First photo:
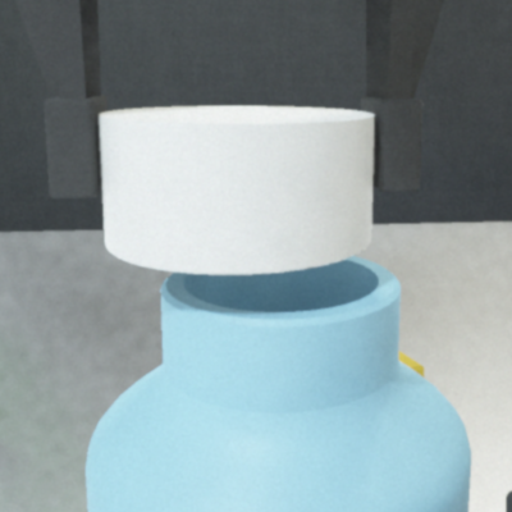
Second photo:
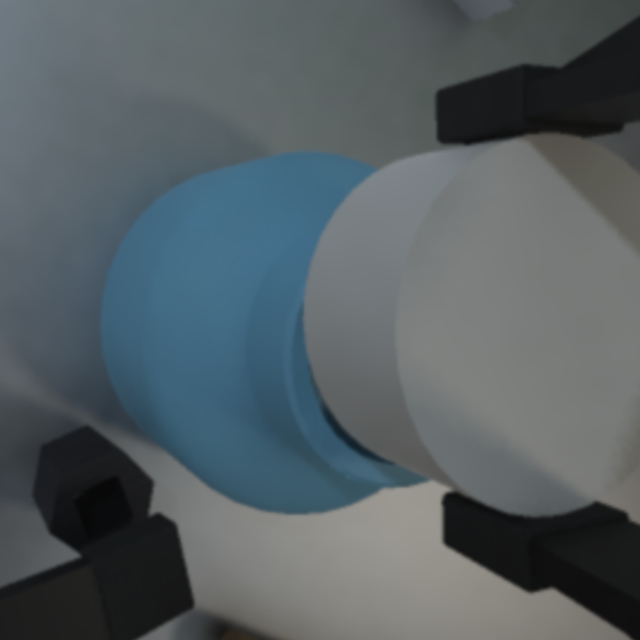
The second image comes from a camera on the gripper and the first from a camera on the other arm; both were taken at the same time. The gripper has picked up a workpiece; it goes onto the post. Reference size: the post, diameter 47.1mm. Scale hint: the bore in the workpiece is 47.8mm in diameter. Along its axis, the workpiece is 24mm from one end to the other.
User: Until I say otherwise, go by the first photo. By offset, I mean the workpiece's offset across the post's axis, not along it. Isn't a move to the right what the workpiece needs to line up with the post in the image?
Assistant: Yes

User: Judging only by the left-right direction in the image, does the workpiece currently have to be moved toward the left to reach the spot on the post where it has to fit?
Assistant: No

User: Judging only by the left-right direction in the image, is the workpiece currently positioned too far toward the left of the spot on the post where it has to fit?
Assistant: Yes
